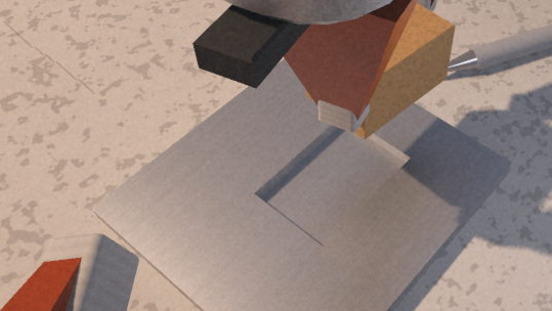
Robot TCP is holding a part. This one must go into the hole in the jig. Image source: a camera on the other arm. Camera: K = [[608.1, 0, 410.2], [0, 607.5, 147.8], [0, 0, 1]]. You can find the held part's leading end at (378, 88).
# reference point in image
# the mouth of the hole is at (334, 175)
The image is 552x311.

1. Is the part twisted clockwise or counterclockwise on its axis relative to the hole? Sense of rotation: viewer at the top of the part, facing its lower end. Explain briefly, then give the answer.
Across its lower end, its midline runs from (351, 69) to (406, 107)
Matched to the hole, that would run from (349, 70) to (407, 106)
So it's rolled about 4° clockwise
=> clockwise

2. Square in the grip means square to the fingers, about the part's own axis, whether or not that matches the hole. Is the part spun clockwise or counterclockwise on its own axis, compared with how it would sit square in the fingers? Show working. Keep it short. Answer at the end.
Across its lower end, its midline runs from (351, 69) to (406, 107)
Square in the fingers, that would run from (343, 76) to (413, 100)
So it's rolled about 20° clockwise
=> clockwise

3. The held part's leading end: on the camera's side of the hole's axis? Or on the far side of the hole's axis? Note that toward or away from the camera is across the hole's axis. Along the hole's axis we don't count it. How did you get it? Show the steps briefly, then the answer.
Lower end at (378, 88), hole at (334, 175)
Gap along the axis ≈ 27.6 mm
Pushed straight in, it lands at (379, 143)
Its miss has a component of 27.5 px away from the camera
Scale that way ≈ 2.5 px/mm
Offset = 27.5 / 2.5 = 11.0 mm
=> far side

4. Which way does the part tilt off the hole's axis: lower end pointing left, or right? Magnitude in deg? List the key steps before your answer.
Lower end at (378, 88)
10 mm back along its center line: (379, 62)
If it were straight, that would be at (377, 64)
The difference has a component of 2.4 px right
At about 3.53 px/mm, that's 2.4 / 3.53 = 0.7 mm
Its top leans asin(0.7 / 10) = 4° that way, so its lower end points left
=> left, 4°

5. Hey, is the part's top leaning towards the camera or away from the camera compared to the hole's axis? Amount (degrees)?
away, 4°

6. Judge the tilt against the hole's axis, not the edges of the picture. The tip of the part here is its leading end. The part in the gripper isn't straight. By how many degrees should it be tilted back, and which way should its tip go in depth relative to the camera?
4°, tip away from the camera

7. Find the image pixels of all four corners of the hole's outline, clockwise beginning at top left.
(254, 193), (343, 113), (410, 157), (323, 246)

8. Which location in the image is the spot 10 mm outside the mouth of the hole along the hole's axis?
(331, 157)

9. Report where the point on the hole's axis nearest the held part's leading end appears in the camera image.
(326, 121)
